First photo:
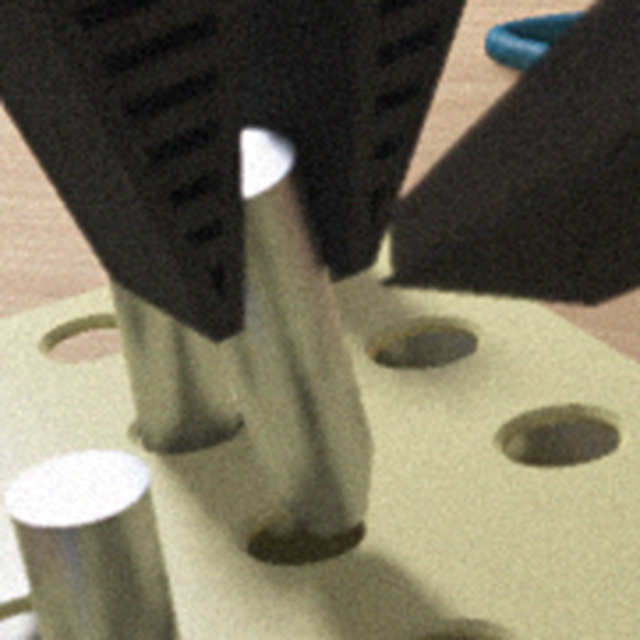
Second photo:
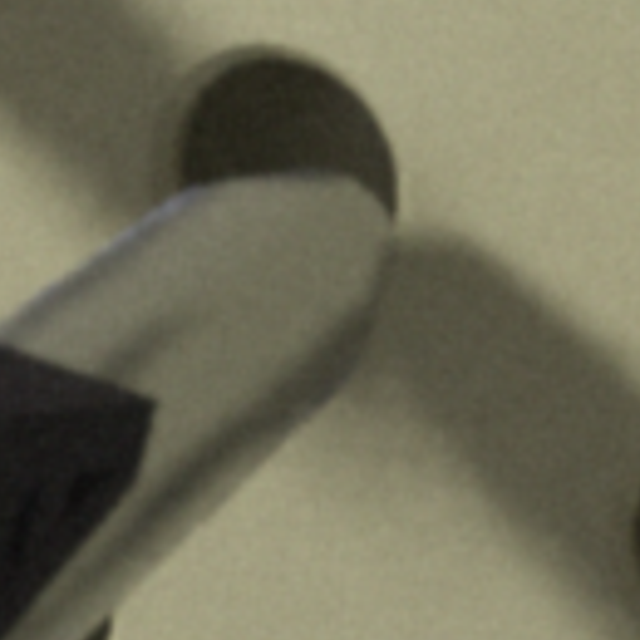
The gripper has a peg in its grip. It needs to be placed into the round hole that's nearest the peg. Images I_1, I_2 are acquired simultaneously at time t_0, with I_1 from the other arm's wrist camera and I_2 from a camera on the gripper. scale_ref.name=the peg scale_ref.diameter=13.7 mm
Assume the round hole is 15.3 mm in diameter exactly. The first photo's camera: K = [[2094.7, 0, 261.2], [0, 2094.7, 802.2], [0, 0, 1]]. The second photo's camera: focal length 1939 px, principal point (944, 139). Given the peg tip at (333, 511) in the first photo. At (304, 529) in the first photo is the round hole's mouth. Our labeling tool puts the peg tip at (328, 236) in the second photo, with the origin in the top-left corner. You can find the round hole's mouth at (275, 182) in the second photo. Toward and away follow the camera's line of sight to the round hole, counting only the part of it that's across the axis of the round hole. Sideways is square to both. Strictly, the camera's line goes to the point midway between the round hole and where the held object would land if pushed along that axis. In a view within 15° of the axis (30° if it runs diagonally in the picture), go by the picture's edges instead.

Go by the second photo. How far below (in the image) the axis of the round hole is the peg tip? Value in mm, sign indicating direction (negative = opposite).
4.2
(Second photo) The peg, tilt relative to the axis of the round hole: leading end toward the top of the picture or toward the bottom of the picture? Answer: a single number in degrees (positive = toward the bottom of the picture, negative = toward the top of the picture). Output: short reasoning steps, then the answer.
Leading end at (328, 236)
10 mm back along its center line: (235, 312)
If it were straight, that would be at (236, 281)
The difference has a component of 27.8 px toward the bottom of the picture
At about 18.59 px/mm, that's 27.8 / 18.59 = 1.5 mm
Its back end leans asin(1.5 / 10) = 9° that way, so its leading end points toward the top of the picture
=> -9
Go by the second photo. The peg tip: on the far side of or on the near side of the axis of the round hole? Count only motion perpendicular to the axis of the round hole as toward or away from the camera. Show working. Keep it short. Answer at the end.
The second photo: leading end at (328, 236), round hole at (275, 182)
The first photo: leading end at (333, 511), round hole at (304, 529)
Let g be the gap along the axis, d the offset away from the second photo's camera, and s the offset downward in the second photo
s ≈ 4.2 mm
In the second photo it looks -1.4 mm out along the axis: 0.54 g + 0.84 d - 0.03 s = -1.4
In the first photo it looks 1.5 mm out along the axis: 0.87 g + 0.06 d - 0.48 s = 1.5
Solving: g = 4.3 mm, d = -4.3 mm
=> Near side
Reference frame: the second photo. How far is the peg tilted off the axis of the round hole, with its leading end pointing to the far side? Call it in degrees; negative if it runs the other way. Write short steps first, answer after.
If it were straight, the peg would be seen about 32° from end-on
It's seen about 39° from end-on
Its back end leans 39 - 32 = 7° to the far side, so its leading end points to the near side
=> -7
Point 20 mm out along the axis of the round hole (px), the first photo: (281, 380)
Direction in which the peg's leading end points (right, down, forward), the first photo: [0.26, 0.68, 0.69]
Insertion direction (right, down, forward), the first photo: [0.15, 0.79, 0.59]
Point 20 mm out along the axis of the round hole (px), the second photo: (72, 267)
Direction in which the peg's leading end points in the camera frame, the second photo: [0.22, -0.37, 0.90]
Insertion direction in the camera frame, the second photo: [0.19, -0.20, 0.96]
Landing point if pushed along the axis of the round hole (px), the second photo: (363, 218)
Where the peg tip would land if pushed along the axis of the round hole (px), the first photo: (338, 542)
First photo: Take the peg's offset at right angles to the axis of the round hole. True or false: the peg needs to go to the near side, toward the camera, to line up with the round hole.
False
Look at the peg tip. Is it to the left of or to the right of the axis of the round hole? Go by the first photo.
Right
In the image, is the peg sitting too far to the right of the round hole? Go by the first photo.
Yes
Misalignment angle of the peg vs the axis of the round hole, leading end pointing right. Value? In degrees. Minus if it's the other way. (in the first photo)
7
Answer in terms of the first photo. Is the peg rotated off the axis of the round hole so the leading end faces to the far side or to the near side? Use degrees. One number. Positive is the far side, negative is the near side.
8
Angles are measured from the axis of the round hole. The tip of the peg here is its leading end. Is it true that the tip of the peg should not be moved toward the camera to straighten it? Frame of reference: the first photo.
No
